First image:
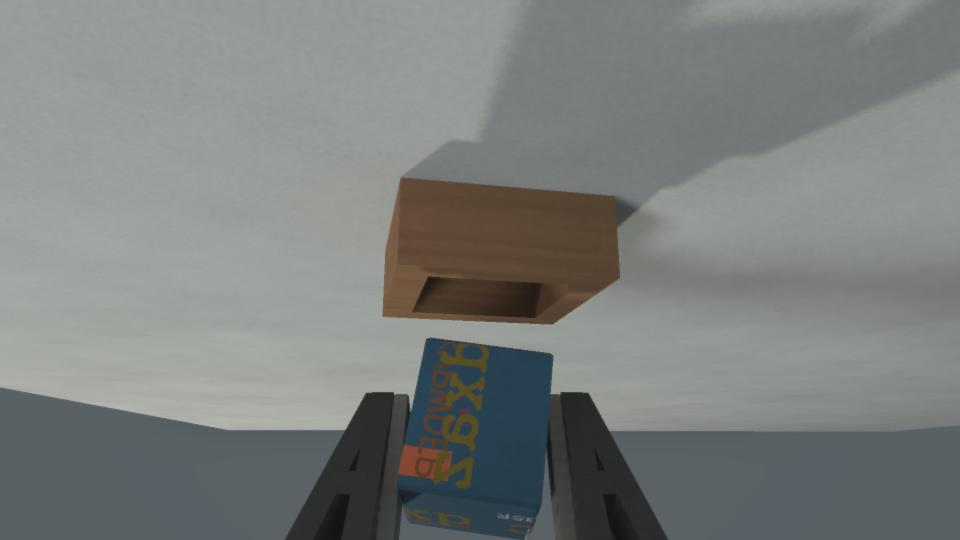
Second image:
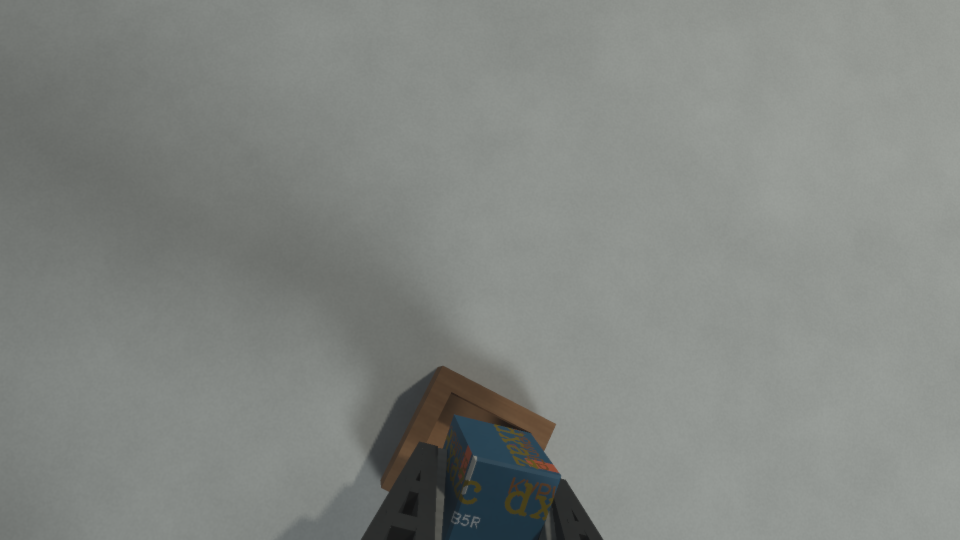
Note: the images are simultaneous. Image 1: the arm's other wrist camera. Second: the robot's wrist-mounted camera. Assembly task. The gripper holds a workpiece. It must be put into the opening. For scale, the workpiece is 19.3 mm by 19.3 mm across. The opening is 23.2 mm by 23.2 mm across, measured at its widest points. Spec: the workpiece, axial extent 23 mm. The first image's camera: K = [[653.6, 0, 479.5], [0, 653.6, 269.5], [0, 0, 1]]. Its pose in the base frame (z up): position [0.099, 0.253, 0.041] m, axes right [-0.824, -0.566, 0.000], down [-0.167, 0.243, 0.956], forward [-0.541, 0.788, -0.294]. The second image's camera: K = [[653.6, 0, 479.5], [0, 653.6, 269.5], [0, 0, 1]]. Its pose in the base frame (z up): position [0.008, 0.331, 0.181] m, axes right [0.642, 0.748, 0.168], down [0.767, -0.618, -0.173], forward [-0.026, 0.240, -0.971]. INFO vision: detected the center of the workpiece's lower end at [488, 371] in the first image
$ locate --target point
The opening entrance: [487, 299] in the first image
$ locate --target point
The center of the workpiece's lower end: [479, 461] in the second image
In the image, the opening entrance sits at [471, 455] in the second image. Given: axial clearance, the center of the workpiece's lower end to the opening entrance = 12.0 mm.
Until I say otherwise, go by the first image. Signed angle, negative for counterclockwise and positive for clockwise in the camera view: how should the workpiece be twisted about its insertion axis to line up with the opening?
12°

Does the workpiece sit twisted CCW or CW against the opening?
It sits twisted 12° CCW.

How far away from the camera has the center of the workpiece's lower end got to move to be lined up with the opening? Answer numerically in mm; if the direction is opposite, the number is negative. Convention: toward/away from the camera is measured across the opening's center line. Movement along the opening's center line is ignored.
0.2

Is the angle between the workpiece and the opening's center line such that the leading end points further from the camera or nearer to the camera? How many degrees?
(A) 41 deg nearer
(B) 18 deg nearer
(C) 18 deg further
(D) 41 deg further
C

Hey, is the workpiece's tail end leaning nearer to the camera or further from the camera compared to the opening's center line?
nearer

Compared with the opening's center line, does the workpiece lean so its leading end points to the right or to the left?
right

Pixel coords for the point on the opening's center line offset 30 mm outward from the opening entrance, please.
[488, 488]

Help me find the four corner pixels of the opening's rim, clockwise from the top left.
[427, 276], [577, 285], [535, 318], [411, 312]

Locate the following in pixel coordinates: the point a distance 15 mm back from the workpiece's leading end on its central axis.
[475, 462]

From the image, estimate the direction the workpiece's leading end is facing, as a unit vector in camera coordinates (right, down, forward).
[0.13, -0.81, 0.56]

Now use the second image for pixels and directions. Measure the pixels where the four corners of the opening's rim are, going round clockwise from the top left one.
[451, 392], [531, 433], [492, 519], [408, 478]

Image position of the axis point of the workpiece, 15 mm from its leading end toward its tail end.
[494, 492]

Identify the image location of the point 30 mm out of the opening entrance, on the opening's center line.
[494, 469]

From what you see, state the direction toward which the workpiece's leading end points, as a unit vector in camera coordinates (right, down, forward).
[-0.21, -0.16, 0.96]

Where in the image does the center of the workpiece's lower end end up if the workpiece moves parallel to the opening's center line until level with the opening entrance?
[471, 455]

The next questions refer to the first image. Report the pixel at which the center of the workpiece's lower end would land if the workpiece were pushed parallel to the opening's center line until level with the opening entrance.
[487, 299]

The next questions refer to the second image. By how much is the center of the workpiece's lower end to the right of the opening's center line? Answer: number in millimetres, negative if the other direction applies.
0.0
